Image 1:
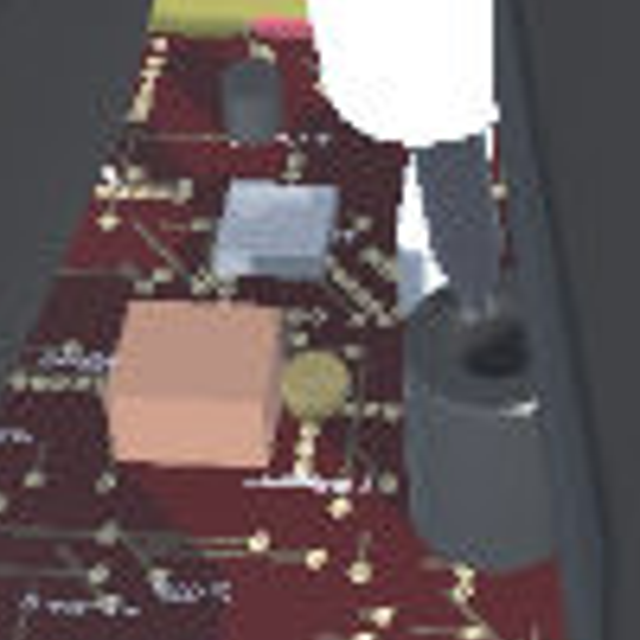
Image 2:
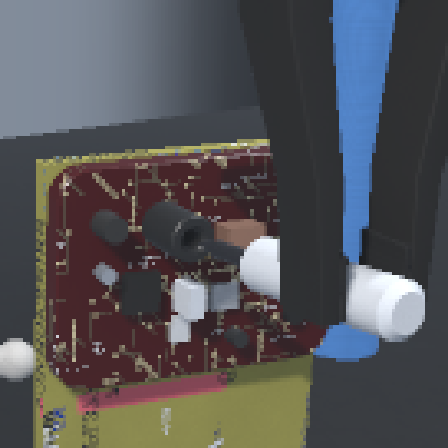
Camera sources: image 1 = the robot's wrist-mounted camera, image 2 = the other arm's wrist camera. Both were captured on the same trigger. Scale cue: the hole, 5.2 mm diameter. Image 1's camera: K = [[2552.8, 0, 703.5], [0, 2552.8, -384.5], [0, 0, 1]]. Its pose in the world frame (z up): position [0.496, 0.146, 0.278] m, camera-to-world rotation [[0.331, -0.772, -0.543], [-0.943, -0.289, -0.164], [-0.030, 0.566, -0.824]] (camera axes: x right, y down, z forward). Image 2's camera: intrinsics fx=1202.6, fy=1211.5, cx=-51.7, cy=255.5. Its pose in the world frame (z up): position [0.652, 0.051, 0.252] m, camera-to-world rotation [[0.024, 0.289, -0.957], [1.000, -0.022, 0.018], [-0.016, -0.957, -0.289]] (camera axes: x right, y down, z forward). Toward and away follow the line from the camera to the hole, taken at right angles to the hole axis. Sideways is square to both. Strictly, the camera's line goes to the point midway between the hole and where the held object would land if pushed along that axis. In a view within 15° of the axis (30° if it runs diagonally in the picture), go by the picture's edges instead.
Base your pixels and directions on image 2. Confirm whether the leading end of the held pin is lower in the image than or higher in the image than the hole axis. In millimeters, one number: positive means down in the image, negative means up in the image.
0.0
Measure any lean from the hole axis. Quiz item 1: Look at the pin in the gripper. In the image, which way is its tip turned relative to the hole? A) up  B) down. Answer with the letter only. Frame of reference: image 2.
B
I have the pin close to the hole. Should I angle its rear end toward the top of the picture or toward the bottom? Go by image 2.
Bottom
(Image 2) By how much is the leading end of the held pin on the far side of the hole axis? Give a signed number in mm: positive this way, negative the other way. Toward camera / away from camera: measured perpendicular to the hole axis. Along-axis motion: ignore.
1.2
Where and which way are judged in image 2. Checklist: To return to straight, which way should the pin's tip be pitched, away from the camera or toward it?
The tip should be pitched 3° away from the camera.
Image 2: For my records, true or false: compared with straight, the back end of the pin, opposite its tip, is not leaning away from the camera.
False
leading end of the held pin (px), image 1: (479, 315)
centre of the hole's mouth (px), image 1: (495, 337)
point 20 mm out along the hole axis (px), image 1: (492, 119)
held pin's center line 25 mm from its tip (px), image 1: (430, 50)
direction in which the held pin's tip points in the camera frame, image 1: [0.06, 0.79, 0.60]
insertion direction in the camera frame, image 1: [-0.04, 0.82, 0.57]
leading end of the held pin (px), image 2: (200, 243)
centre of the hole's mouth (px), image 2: (194, 240)
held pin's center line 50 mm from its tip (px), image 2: (340, 290)
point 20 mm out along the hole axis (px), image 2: (237, 262)
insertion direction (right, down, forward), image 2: [-0.32, -0.27, 0.91]
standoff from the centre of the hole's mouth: 1.3 mm
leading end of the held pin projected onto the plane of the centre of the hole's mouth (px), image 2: (197, 242)
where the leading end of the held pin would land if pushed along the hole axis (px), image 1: (480, 328)
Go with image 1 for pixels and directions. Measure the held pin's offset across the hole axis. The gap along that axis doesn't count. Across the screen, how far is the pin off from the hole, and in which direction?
1.0 mm to the left
